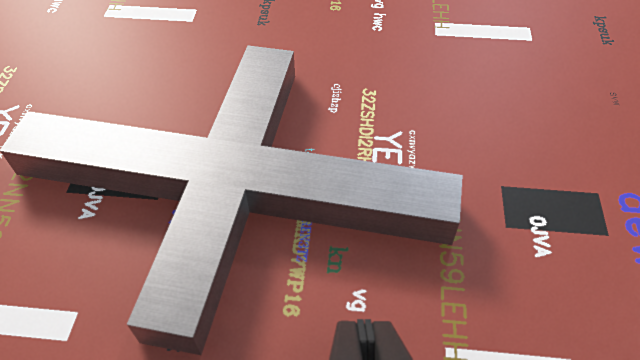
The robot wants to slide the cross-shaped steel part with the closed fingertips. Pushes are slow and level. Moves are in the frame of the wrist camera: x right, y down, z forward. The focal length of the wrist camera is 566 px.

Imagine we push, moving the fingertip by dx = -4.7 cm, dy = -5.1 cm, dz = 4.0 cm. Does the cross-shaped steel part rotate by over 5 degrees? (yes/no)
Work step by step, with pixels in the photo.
The push goes from [363, 336] to [221, 160].
In the photo, it goes mostly up.
The center of mass is at [228, 174].
The push's line passes through the center of mass.
Pushing up, through the center of mass, slides it with almost no turn.
Answer: no

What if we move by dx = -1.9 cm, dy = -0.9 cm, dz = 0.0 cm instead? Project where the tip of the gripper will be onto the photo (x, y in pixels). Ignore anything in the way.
[295, 303]
